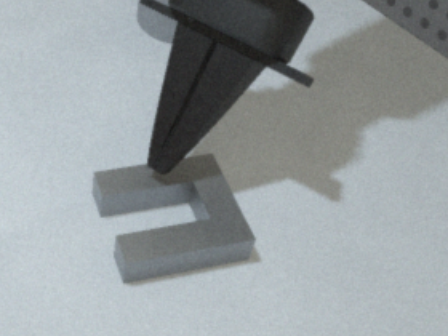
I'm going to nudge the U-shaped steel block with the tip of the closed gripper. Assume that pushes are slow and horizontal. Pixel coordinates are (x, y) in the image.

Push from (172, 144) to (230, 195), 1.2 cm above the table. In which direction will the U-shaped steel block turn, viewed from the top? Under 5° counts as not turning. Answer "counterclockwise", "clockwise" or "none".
clockwise
